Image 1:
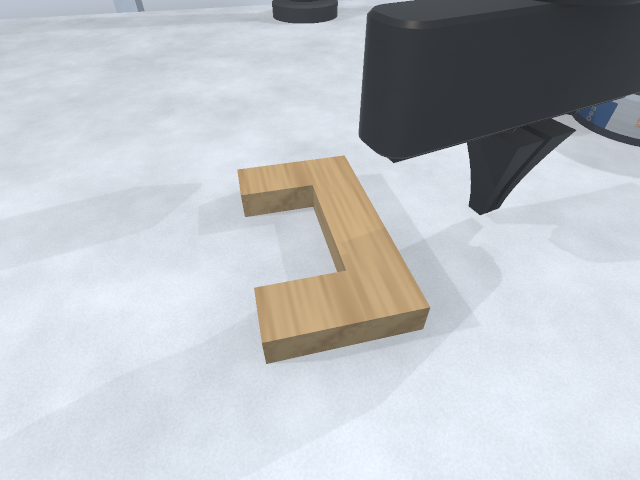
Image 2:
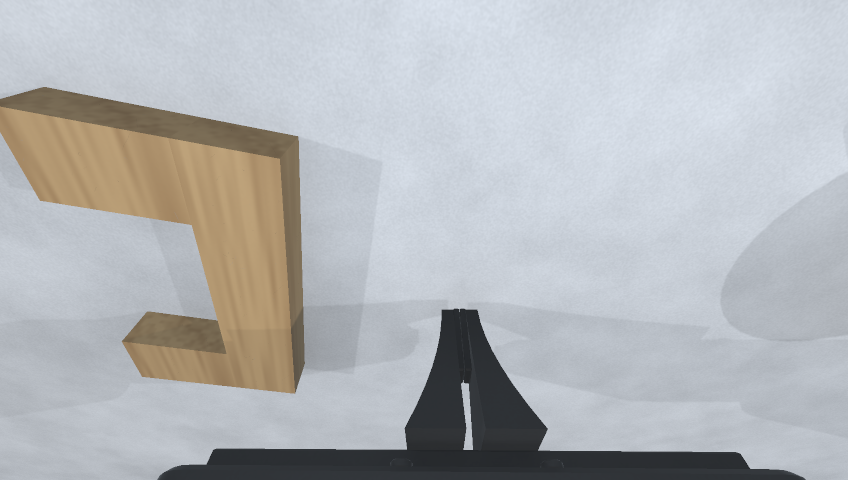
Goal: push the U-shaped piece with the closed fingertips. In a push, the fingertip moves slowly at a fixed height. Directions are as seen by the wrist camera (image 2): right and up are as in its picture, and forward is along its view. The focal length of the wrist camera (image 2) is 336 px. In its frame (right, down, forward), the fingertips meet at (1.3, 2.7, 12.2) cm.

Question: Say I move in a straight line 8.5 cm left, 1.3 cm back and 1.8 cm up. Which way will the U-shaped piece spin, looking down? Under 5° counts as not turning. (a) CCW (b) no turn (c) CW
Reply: a

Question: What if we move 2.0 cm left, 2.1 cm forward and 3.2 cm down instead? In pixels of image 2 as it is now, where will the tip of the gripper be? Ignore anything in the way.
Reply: (407, 379)

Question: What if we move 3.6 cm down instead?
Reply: (458, 413)
